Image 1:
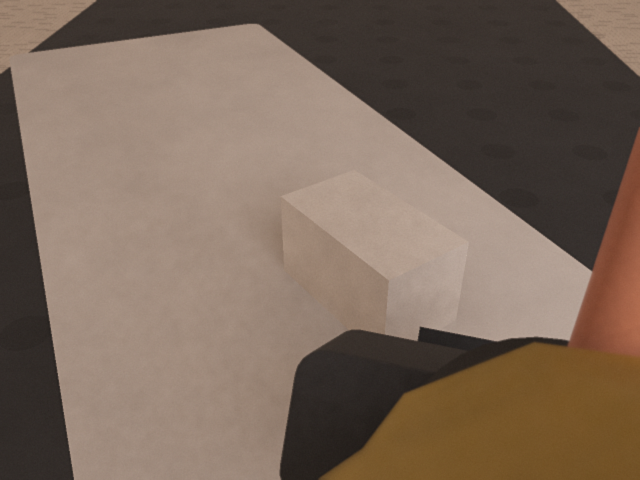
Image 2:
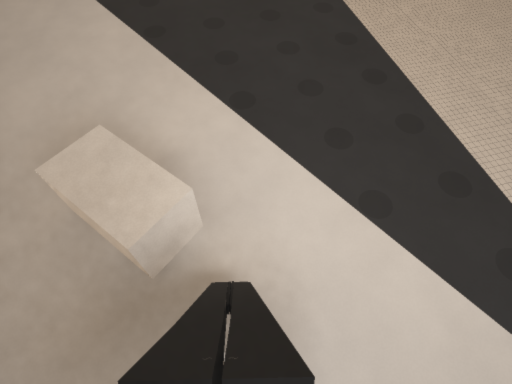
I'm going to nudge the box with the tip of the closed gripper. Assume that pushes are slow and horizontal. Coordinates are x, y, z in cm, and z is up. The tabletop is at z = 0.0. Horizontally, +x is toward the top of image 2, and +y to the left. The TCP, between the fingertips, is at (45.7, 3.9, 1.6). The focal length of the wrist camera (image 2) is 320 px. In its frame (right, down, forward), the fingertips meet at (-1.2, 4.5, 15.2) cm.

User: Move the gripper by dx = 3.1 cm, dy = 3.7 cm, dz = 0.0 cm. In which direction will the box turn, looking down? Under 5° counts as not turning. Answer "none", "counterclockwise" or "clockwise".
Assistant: none

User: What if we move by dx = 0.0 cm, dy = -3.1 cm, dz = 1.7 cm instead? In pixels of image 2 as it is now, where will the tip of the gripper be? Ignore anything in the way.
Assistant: (300, 273)

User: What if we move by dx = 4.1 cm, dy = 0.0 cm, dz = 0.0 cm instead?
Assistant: (234, 210)

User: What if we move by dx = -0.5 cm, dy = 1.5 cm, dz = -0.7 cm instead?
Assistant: (201, 301)

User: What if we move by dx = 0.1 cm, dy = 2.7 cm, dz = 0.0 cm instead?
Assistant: (174, 283)

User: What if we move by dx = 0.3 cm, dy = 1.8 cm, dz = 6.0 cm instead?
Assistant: (165, 220)
